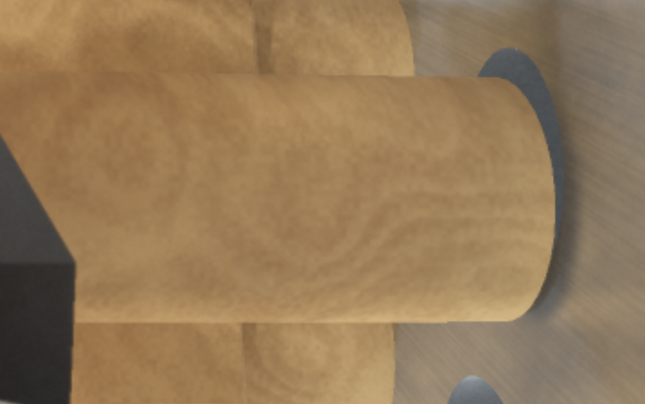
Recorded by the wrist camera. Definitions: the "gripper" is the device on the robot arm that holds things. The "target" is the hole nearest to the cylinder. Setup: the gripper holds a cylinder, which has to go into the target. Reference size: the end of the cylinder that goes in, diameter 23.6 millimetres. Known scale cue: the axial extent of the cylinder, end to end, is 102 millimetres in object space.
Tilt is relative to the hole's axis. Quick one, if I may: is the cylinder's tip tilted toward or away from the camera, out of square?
Away

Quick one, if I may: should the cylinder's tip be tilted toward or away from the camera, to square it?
Toward

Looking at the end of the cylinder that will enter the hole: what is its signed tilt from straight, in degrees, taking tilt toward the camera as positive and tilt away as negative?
-3°

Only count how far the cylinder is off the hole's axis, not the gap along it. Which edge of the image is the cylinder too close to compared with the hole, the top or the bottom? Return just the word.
bottom

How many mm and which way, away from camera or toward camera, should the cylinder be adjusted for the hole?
0.7 mm away from the camera.
